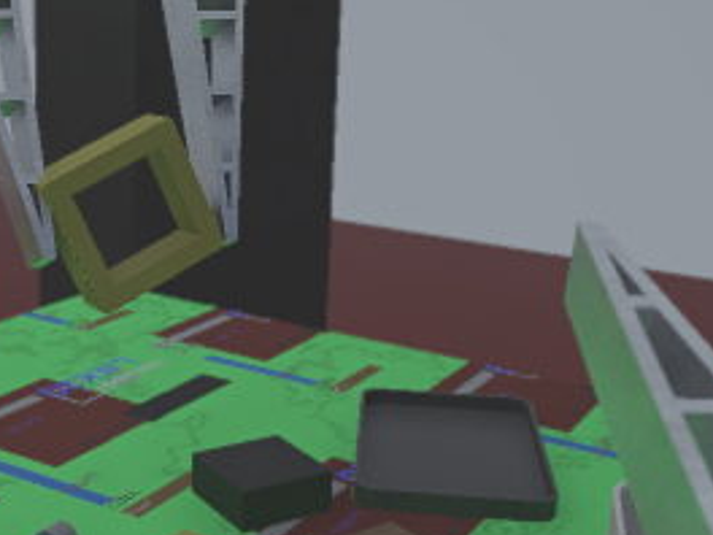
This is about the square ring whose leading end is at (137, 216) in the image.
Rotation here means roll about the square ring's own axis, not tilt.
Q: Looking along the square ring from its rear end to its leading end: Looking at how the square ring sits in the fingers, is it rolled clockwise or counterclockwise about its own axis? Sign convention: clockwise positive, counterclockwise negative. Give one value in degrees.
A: 24
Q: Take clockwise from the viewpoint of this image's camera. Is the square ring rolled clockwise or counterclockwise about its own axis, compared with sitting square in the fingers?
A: Counterclockwise
